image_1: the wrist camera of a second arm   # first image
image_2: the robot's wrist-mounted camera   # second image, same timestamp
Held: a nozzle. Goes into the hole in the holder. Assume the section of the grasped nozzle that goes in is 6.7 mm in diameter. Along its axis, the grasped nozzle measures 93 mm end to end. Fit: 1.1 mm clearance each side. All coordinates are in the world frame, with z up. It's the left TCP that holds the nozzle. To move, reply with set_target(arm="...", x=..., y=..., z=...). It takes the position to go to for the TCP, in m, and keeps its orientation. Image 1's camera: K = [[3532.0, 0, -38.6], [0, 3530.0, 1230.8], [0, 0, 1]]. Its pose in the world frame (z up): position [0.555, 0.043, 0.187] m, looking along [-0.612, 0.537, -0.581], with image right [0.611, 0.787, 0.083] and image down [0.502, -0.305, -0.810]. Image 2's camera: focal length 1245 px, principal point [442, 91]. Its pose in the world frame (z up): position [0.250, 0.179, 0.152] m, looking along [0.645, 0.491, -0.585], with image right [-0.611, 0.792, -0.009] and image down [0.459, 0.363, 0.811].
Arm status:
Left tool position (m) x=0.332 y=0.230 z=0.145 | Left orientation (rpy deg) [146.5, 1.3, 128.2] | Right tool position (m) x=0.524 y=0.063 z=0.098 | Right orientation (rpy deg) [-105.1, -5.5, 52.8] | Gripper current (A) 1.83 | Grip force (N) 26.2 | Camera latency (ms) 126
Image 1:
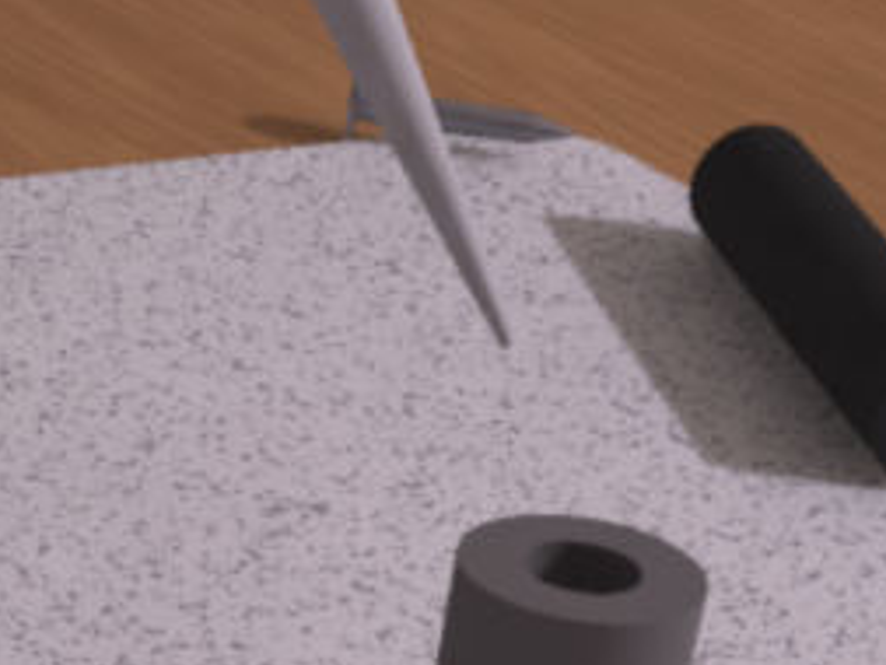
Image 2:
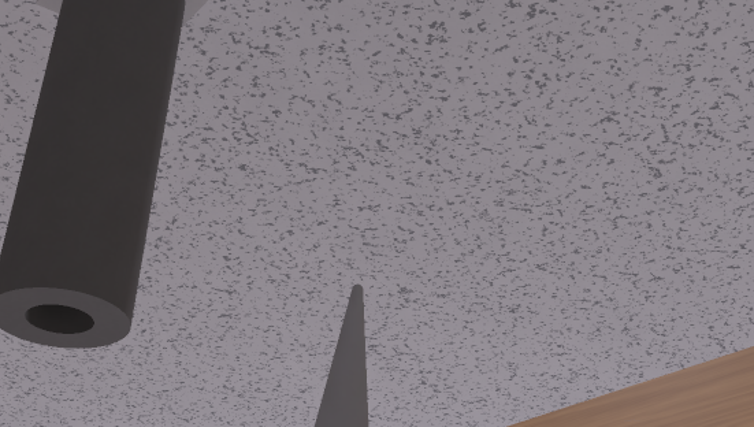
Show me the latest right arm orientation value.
[-105.1, -5.5, 52.8]
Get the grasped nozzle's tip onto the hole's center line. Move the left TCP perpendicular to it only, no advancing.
set_target(arm="left", x=0.365, y=0.205, z=0.145)
